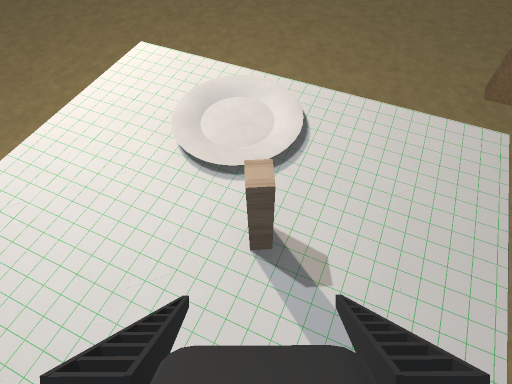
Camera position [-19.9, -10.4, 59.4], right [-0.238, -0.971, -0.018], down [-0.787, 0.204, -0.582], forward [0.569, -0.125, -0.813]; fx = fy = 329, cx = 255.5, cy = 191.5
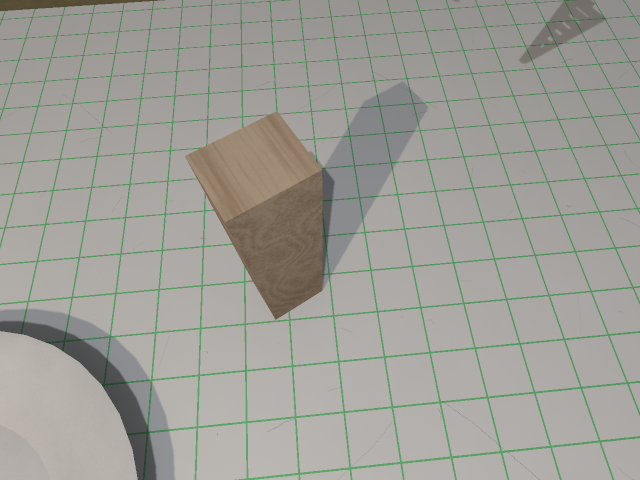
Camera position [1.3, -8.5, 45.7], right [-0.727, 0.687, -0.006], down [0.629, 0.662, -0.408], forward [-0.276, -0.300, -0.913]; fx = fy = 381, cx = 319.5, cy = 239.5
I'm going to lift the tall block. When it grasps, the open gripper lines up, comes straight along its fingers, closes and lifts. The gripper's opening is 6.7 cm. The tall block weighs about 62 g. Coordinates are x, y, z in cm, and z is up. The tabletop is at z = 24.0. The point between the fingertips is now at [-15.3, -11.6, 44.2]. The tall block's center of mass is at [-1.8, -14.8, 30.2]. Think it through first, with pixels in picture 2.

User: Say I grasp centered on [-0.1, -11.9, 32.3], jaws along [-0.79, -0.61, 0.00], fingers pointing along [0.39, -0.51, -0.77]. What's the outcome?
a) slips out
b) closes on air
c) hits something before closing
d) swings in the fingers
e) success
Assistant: Open fingertips: [266, 407] and [302, 222]
Their height above the table: 8.3 cm
Way in: a finger hits the tall block at [318, 210].
Answer: c
